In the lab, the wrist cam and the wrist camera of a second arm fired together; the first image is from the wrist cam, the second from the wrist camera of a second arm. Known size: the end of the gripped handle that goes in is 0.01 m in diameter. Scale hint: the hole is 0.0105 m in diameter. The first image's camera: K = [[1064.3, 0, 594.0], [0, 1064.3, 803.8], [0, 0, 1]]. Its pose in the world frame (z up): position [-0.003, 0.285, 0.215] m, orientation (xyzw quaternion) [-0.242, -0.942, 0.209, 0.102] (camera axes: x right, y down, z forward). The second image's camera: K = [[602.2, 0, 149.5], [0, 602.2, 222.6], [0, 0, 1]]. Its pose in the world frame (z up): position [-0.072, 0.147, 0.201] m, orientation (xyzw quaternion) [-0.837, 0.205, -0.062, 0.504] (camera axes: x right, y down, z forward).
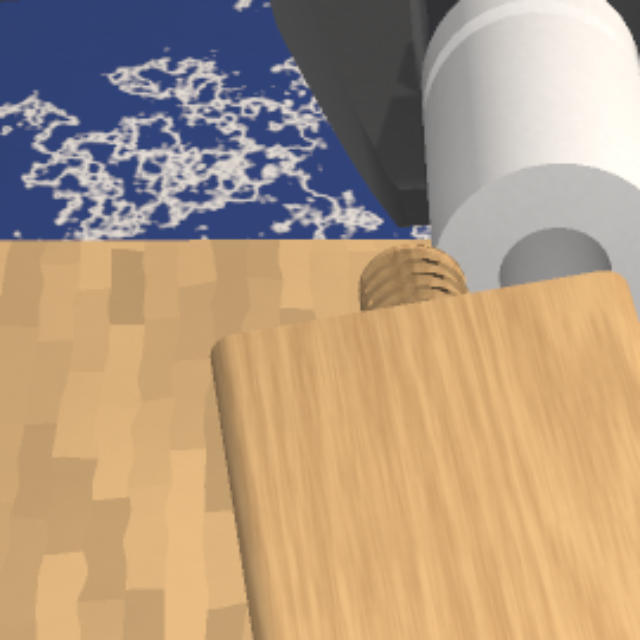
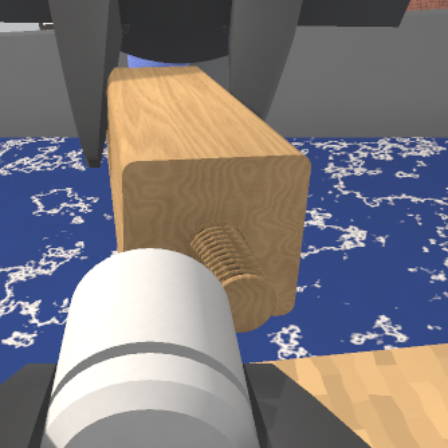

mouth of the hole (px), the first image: [555, 278]
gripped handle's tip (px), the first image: [411, 288]
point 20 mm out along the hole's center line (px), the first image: [576, 447]
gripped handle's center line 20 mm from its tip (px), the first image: [449, 461]
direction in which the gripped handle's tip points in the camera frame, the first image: [-0.22, -0.90, 0.37]
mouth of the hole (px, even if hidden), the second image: [149, 319]
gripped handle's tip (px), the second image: [243, 305]
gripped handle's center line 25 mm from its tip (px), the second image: [207, 228]
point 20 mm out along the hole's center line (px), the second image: [149, 250]
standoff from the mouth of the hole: 1.3 mm
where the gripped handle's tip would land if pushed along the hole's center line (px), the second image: [244, 311]
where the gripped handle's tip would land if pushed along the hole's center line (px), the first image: [411, 277]
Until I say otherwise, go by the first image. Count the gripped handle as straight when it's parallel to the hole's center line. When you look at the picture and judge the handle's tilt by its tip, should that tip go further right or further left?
The tip should go further right.
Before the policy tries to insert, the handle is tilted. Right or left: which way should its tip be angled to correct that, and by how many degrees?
Right, 7 degrees
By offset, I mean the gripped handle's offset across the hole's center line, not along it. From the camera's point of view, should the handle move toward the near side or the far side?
Toward the far side.
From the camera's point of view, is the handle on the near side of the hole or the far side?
The near side.
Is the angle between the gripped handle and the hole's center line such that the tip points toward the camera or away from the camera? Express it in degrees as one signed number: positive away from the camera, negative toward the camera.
0
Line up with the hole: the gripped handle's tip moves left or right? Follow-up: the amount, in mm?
13.2 mm right
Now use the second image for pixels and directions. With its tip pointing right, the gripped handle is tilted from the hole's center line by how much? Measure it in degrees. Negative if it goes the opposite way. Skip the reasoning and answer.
7
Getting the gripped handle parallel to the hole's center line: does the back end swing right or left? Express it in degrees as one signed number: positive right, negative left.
7
